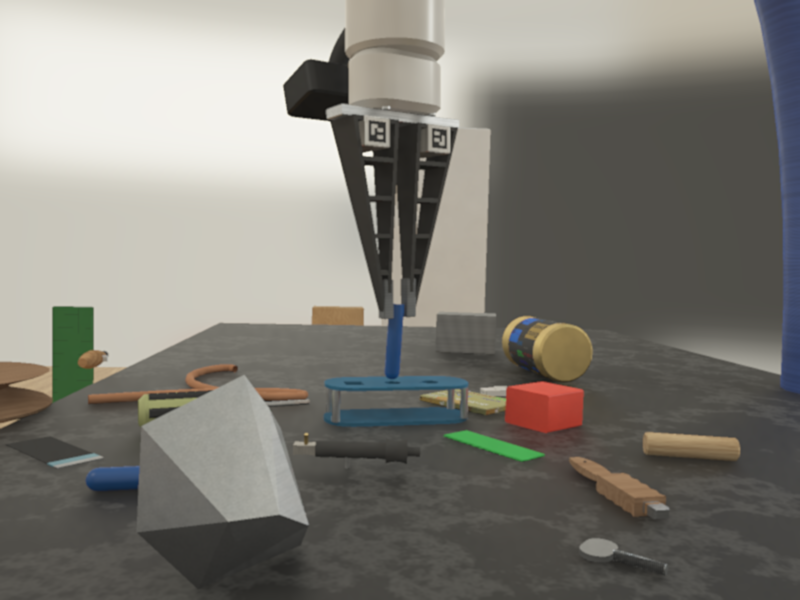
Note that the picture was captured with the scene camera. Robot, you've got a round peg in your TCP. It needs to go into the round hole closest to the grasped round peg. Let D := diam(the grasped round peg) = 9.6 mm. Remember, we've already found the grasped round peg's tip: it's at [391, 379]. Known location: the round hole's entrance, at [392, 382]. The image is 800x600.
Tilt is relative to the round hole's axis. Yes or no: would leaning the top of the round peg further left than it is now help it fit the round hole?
yes
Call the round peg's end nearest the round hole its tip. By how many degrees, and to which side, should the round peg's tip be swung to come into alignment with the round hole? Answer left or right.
2 degrees, right
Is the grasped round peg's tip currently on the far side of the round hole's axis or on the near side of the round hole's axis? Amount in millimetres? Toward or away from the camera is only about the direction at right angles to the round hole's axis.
Hard to tell from this view: probably between 12.0 mm to the near side and 3.0 mm to the far side. A closer look or another angle would help.
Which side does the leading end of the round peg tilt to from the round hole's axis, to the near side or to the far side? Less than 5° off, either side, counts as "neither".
neither
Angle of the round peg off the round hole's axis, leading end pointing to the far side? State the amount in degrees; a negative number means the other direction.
-2
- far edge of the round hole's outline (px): [392, 381]
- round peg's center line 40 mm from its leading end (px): [395, 316]
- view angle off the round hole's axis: 80°
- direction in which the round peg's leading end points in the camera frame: [-0.07, 1.00, 0.02]
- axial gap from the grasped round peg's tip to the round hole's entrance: 2.2 mm
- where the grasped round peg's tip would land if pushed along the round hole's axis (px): [391, 382]
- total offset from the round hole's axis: 1.2 mm
